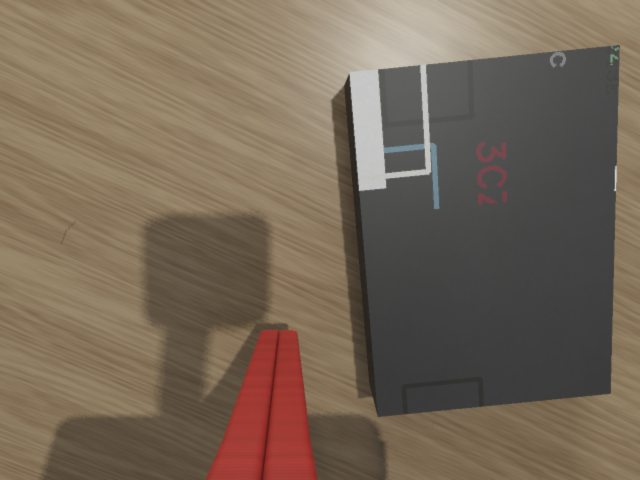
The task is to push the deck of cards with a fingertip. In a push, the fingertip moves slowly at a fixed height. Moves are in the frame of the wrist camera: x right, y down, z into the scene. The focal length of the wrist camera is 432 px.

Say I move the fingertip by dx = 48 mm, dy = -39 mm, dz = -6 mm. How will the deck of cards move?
It slides, and turns clockwise by about 15° (seen from above).
